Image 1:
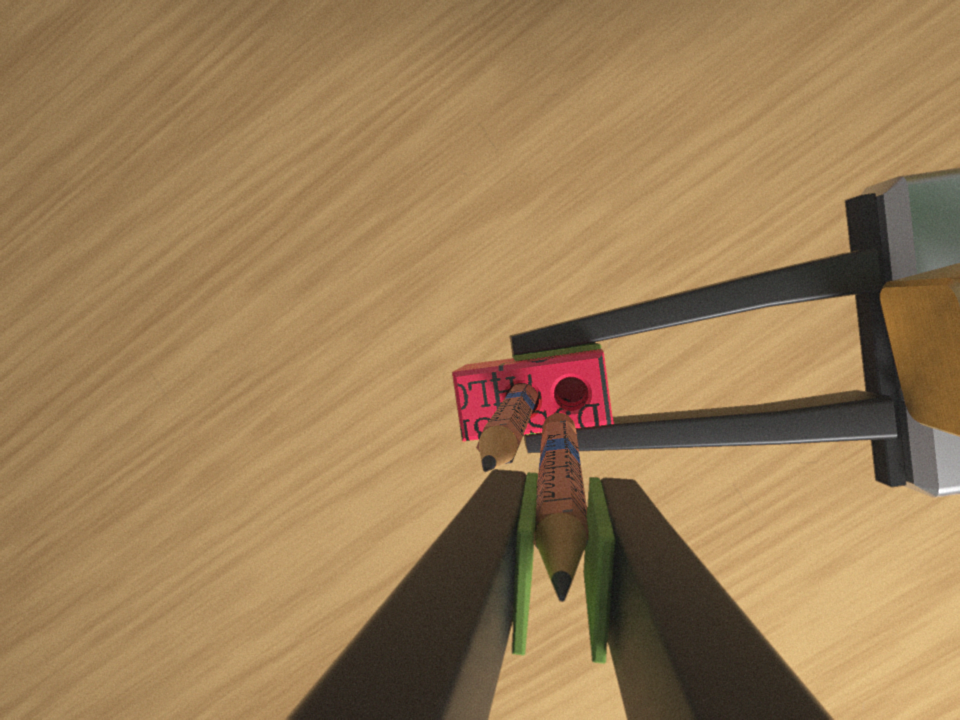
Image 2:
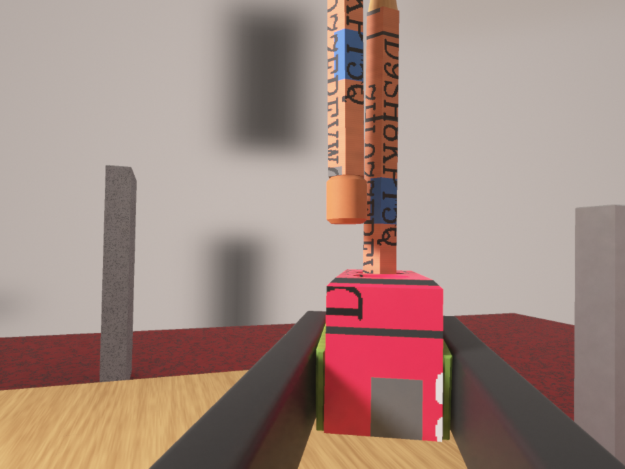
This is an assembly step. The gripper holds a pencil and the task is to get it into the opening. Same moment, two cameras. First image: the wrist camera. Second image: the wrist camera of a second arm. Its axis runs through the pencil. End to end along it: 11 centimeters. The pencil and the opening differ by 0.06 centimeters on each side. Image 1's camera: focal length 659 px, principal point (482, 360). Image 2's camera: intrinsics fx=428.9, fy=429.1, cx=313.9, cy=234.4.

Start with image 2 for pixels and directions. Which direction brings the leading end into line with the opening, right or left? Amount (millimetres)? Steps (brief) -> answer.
Leading end at (346, 223), opening at (380, 276)
Gap along the axis ≈ 12.0 mm
Pushed straight in, it lands at (346, 274)
Its miss has a component of 34.9 px left
Scale that way ≈ 4.37 px/mm
Offset = 34.9 / 4.37 = 8.0 mm
Answer: 8.0 mm right

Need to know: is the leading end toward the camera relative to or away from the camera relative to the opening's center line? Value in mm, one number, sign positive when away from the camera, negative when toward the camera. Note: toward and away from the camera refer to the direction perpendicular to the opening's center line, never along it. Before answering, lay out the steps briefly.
Leading end at (346, 223), opening at (380, 276)
Gap along the axis ≈ 12.0 mm
Pushed straight in, it lands at (346, 274)
Its miss has a component of 1.1 px away from the camera
Scale that way ≈ 0.22 px/mm
Offset = 1.1 / 0.22 = 5.0 mm
Answer: 5.0

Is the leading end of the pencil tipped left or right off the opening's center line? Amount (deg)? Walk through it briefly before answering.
Leading end at (346, 223)
50 mm back along its center line: (345, 16)
If it were straight, that would be at (350, 17)
The difference has a component of 4.4 px left
At about 4.15 px/mm, that's 4.4 / 4.15 = 1.1 mm
Its back end leans asin(1.1 / 50) = 1° that way, so its leading end points right
Answer: 1° right

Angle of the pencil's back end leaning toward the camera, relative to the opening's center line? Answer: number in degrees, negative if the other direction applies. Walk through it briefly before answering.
Leading end at (346, 223)
50 mm back along its center line: (345, 16)
If it were straight, that would be at (350, 17)
The difference has a component of 2.0 px toward the camera
At about 2.26 px/mm, that's 2.0 / 2.26 = 0.9 mm
Its back end leans asin(0.9 / 50) = 1° that way, so its leading end points away from the camera
Answer: 1
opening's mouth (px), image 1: (571, 394)
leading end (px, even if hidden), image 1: (558, 428)
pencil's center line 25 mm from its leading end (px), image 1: (559, 447)
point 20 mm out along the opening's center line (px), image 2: (382, 187)
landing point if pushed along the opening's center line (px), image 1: (559, 421)

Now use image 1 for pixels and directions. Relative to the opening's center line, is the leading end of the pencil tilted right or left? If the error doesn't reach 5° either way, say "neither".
neither
